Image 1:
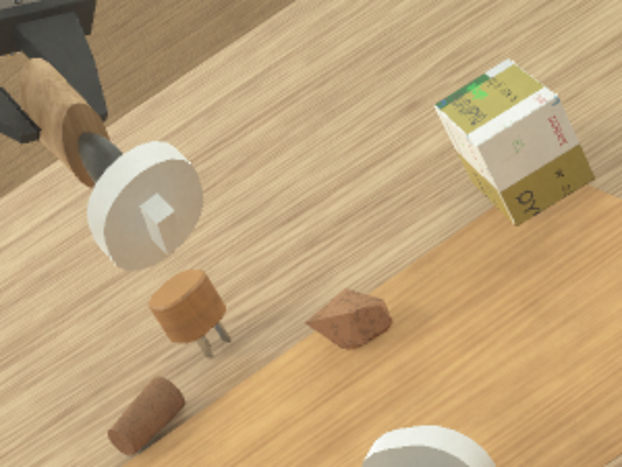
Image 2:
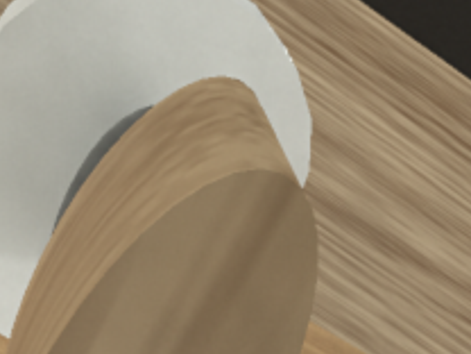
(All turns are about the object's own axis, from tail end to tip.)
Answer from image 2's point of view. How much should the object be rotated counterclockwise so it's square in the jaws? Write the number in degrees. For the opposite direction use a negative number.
27
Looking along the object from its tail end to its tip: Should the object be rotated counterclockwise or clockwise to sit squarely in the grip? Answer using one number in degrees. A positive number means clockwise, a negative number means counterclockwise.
-27
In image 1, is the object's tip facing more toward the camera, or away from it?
Toward
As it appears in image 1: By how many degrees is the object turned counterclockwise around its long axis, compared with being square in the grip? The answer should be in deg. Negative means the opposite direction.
27
